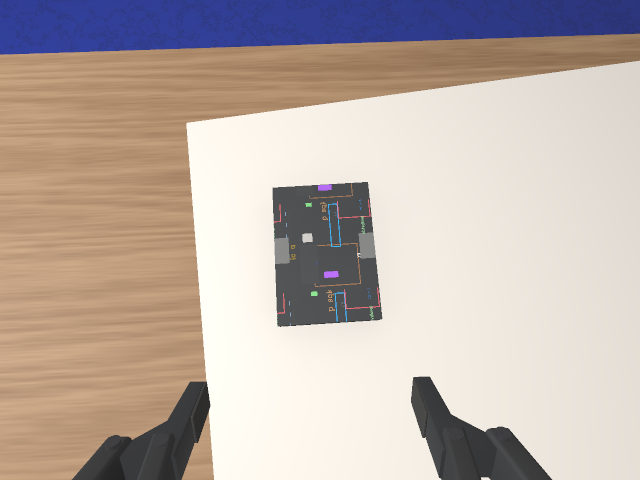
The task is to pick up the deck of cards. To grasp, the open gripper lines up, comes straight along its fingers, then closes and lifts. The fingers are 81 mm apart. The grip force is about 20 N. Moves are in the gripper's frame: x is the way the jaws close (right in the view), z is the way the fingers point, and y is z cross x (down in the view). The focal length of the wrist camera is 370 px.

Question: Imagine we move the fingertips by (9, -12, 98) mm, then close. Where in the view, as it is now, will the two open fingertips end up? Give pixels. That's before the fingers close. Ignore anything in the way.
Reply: (262, 264) and (390, 261)

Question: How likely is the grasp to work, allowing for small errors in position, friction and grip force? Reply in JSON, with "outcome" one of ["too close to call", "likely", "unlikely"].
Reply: {"outcome": "likely"}

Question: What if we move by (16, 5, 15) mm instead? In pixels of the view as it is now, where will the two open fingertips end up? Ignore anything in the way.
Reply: (255, 376) and (437, 372)

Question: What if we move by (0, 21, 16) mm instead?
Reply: (223, 405) and (399, 401)
